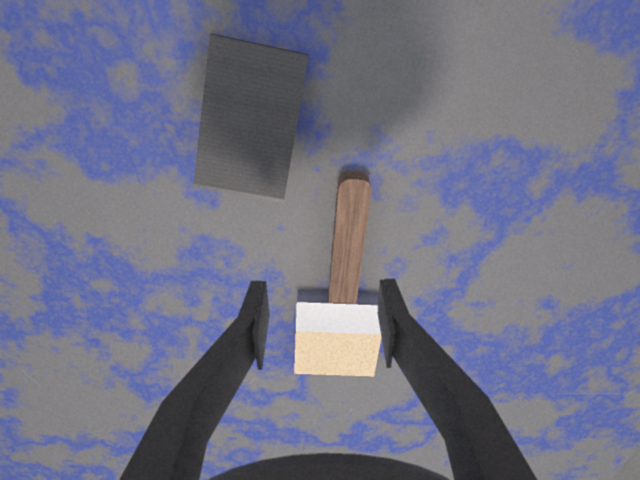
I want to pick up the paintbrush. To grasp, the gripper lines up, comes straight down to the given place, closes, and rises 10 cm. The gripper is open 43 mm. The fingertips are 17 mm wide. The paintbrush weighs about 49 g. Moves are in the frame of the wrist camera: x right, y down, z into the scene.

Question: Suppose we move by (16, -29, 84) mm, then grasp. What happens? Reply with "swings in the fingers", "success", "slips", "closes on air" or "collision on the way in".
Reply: success

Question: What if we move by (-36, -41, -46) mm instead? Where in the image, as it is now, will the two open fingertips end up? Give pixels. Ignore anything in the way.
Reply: (118, 176) and (271, 173)

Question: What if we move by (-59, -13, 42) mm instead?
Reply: (159, 258) and (246, 257)

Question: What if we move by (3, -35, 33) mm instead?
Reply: (283, 213) and (375, 211)

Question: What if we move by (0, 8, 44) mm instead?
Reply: (279, 301) and (365, 300)
